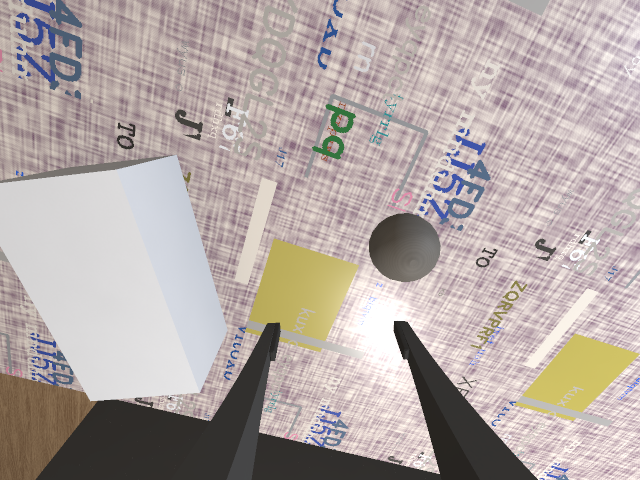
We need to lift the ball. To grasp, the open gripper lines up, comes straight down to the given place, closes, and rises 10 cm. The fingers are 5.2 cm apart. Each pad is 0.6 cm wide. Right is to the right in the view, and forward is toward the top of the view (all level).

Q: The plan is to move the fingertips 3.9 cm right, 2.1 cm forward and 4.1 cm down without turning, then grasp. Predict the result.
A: It's held firmly, and lifts cleanly.
